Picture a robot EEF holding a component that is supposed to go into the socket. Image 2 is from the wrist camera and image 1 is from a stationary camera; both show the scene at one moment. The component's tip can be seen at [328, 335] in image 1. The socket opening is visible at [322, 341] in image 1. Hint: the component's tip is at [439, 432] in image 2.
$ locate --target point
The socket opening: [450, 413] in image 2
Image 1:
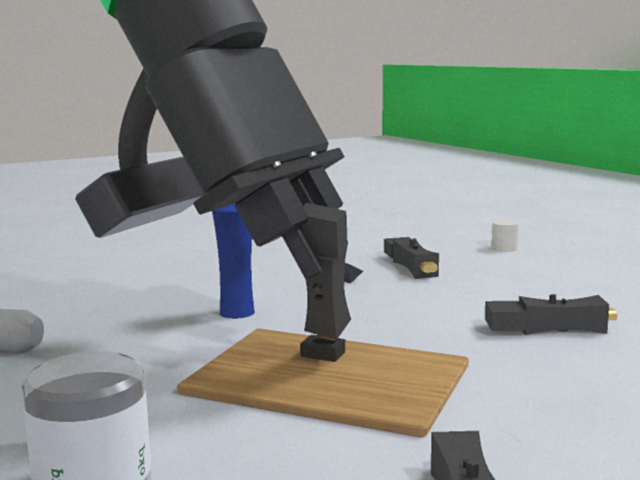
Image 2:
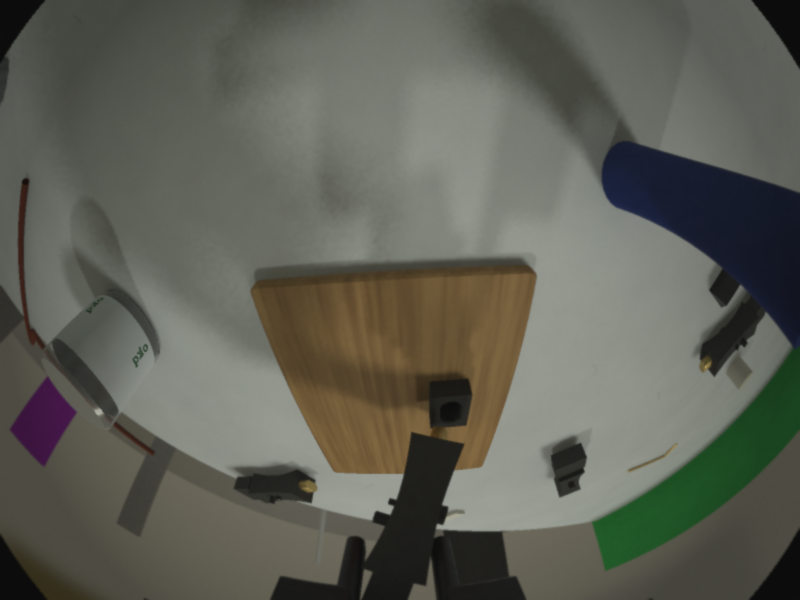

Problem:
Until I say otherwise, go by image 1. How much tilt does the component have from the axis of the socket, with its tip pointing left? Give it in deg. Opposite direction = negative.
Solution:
-2
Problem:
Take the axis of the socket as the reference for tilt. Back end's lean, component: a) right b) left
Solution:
b
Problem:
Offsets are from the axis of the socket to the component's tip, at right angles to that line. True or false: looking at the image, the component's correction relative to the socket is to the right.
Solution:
False
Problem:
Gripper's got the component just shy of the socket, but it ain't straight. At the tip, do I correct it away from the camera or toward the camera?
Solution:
Toward
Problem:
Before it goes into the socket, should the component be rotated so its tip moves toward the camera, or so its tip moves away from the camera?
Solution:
It should be rotated so its tip moves toward the camera.
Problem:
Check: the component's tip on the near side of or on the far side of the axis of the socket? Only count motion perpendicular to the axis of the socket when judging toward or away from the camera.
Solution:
Near side
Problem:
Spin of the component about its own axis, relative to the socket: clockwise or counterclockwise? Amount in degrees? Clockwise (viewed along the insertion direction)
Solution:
Clockwise, 4°
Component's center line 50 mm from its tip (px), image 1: [323, 247]
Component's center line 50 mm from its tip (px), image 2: [393, 577]
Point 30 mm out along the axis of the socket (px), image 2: [461, 496]
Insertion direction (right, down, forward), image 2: [0.00, -0.53, 0.85]
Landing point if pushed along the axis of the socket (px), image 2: [438, 421]
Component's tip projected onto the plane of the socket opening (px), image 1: [328, 344]
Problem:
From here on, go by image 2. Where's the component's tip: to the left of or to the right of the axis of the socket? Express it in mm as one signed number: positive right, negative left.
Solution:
-4.4
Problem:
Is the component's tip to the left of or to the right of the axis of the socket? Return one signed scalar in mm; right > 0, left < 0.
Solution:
-4.4
